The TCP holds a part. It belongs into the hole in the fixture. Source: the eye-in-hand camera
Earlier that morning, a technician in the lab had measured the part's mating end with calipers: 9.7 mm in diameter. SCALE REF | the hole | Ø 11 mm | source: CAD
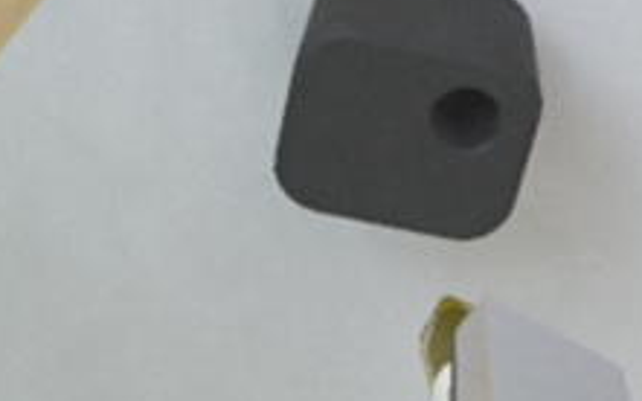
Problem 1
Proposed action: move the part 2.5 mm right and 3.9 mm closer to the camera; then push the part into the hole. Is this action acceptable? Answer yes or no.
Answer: No. Tilt the part's rear end 10° left and 5° farther from the camera, pivoting on its tip. Then make that move, and slide it straight in.
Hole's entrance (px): [465, 120]
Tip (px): [447, 303]
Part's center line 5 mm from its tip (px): [453, 324]
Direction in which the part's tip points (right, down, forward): [-0.20, -0.28, 0.94]
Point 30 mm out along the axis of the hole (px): [466, 221]
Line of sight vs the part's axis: 32°
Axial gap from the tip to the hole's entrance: 43.2 mm
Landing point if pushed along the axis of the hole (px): [449, 142]
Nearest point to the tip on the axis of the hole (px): [466, 277]
